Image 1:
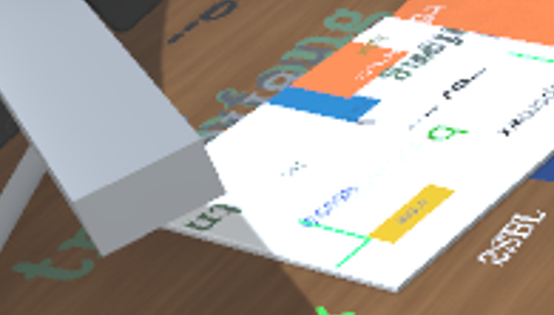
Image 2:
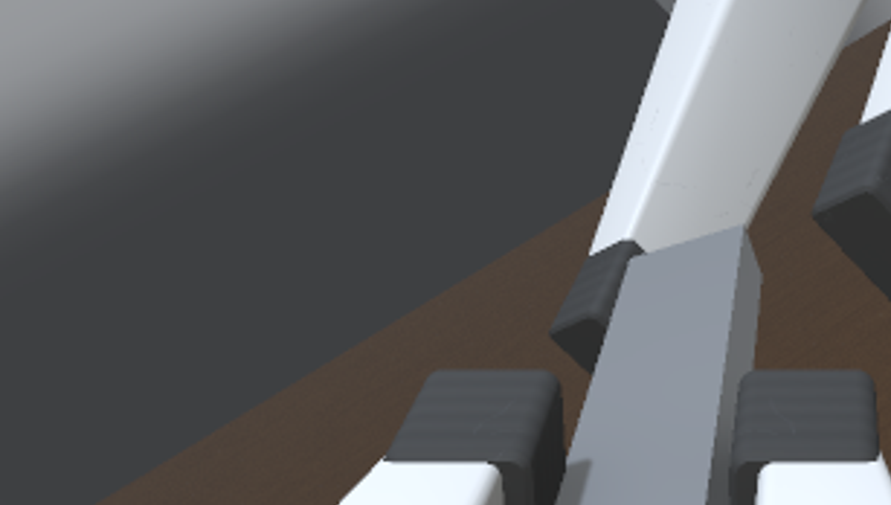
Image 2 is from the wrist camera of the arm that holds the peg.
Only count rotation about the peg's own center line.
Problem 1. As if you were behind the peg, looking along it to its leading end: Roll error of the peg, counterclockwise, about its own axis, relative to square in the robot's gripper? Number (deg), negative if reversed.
+18
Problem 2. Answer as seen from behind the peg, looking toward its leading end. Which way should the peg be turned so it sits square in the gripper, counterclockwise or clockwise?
clockwise
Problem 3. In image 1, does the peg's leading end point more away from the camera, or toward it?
toward
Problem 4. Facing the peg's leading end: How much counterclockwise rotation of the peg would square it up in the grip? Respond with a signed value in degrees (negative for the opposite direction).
+18
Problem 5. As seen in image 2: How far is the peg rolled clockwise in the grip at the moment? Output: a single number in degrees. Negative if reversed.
-18
